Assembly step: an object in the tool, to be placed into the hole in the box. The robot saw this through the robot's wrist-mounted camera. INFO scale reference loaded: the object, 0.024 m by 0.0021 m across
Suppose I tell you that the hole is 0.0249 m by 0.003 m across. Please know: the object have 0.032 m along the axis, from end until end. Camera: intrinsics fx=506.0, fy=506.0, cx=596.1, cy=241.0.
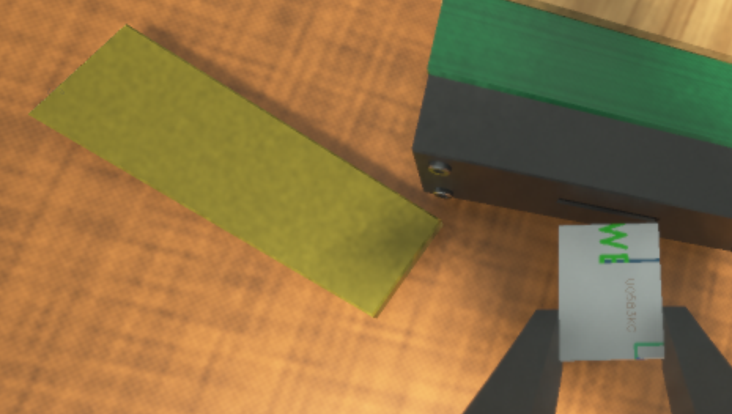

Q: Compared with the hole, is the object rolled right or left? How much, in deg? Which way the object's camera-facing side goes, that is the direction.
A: 16 degrees left
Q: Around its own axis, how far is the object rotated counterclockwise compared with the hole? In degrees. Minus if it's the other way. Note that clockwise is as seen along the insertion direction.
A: 16
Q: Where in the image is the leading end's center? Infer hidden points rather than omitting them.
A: (608, 225)
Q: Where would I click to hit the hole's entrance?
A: (608, 210)
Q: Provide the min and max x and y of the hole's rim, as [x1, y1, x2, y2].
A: [558, 199, 658, 221]
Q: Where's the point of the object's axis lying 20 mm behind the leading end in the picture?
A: (610, 307)
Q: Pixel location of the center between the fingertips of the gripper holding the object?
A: (611, 336)
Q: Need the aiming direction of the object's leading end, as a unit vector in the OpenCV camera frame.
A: [-0.02, -0.98, 0.20]
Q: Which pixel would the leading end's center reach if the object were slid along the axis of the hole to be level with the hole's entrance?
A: (610, 209)
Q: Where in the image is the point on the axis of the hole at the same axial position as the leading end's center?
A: (607, 225)
